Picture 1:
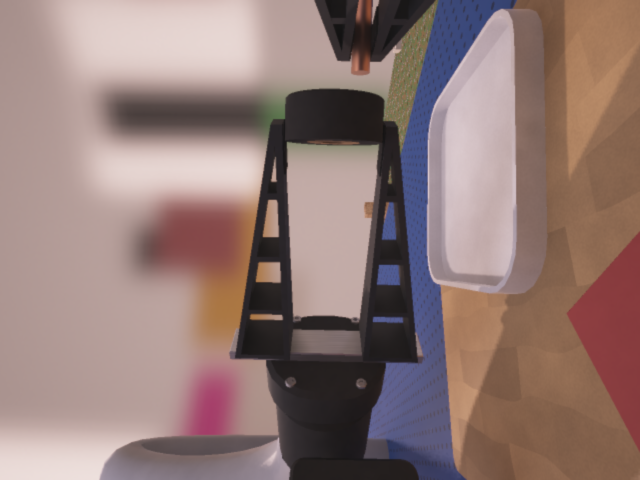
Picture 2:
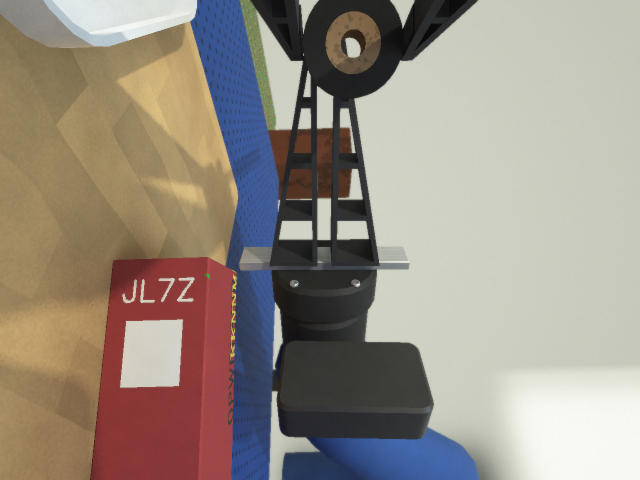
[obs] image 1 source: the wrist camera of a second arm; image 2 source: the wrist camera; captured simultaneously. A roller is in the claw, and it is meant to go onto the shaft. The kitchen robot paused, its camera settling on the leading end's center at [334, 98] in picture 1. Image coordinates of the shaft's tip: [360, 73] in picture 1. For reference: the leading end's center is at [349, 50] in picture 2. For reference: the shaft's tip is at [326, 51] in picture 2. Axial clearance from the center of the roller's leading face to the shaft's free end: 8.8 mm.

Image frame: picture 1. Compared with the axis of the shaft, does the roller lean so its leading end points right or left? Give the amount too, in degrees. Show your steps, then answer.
Leading end at [334, 98]
10 mm back along its center line: [333, 128]
If it were straight, that would be at [334, 128]
The difference has a component of 0.3 px left
At about 2.79 px/mm, that's 0.3 / 2.79 = 0.1 mm
Its tail end leans asin(0.1 / 10) = 1° that way, so its leading end points right
So: Right, 1°
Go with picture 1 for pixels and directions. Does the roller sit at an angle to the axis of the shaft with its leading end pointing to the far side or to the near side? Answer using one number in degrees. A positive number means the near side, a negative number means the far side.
0
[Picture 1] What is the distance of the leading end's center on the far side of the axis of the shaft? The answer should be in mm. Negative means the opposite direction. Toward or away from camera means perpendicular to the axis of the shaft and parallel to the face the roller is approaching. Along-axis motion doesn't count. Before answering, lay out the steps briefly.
Leading end at [334, 98], shaft at [360, 73]
Gap along the axis ≈ 8.8 mm
Pushed straight on, it lands at [335, 71]
Its miss has a component of 1.0 px to the near side
Scale that way ≈ 0.75 px/mm
Offset = 1.0 / 0.75 = 1.3 mm
So: -1.3
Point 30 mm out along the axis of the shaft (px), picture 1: [356, 160]
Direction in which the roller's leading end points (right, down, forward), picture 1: [0.03, -0.98, -0.21]
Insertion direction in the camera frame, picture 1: [0.02, -0.98, -0.21]
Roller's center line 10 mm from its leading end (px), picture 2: [351, 46]
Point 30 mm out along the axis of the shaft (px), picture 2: [328, 37]
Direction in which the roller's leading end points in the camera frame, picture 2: [-0.01, -0.35, 0.94]
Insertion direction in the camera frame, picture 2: [-0.01, -0.35, 0.94]
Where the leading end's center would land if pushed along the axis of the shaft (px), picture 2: [347, 53]
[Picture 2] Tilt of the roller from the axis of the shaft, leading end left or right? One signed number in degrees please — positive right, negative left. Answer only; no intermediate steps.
-1
